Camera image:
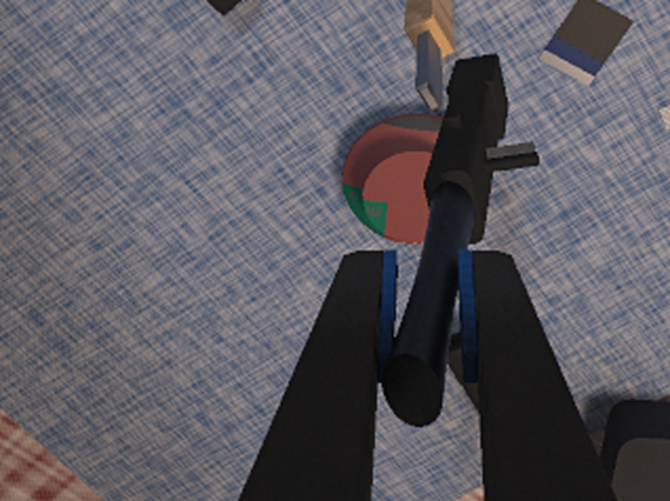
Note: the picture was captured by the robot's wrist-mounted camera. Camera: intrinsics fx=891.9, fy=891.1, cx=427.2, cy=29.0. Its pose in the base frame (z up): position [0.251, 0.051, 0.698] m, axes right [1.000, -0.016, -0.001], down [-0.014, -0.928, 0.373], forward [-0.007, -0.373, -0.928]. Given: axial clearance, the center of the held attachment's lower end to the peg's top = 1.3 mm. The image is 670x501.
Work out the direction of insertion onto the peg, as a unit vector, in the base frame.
[0.00, 0.00, -1.00]
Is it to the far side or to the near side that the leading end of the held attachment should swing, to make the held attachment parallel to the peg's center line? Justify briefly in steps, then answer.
Leading end at [482, 83]
50 mm back along its center line: [457, 192]
If it were straight, that would be at [499, 215]
The difference has a component of 23.3 px to the near side
At about 5.27 px/mm, that's 23.3 / 5.27 = 4.4 mm
Its back end leans asin(4.4 / 50) = 5° that way, so its leading end points to the far side
Answer: Near side
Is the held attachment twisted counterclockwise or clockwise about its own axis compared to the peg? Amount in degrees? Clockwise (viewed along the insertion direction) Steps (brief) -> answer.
Across its leading end, its midline runs from [461, 86] to [503, 79]
Matched to the peg, that would run from [463, 92] to [501, 74]
So it's rolled about 16° clockwise
Answer: 16° clockwise
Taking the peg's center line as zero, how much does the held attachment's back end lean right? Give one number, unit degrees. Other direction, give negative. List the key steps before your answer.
Leading end at [482, 83]
50 mm back along its center line: [457, 192]
If it were straight, that would be at [499, 215]
The difference has a component of 40.5 px left
At about 6.18 px/mm, that's 40.5 / 6.18 = 6.6 mm
Its back end leans asin(6.6 / 50) = 8° that way, so its leading end points right
Answer: -8
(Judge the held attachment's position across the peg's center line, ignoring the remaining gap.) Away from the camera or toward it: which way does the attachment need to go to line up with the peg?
away
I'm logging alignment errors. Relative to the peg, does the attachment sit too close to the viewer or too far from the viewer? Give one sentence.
It sits too close to the viewer.
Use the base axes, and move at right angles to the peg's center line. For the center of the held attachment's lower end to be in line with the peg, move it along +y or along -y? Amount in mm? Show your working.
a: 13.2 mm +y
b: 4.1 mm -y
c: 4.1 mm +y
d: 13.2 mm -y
Move right ≈ -11.6 mm, along [1.00, 0.05, 0.00]
Move to the far side ≈ 3.5 mm, along [0.05, -1.00, 0.00]
y: -11.6 × 0.05 + 3.5 × -1.0 = -4.1 mm
Answer: b
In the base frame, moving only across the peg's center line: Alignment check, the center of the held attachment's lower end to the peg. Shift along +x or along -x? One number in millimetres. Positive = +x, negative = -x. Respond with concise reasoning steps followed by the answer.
Move right ≈ -11.6 mm, along [1.00, 0.05, 0.00]
Move to the far side ≈ 3.5 mm, along [0.05, -1.00, 0.00]
x: -11.6 × 1.0 + 3.5 × 0.05 = -11.4 mm
Answer: -11.4
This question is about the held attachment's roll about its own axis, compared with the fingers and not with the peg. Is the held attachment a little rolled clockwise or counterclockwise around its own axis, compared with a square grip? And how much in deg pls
13° counterclockwise
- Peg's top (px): [429, 98]
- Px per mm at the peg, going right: 4.6
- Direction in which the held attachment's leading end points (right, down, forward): [0.14, -0.30, 0.95]
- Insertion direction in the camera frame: [0.00, -0.37, 0.93]
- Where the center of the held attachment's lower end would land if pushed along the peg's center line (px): [482, 80]
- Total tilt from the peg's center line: 9°
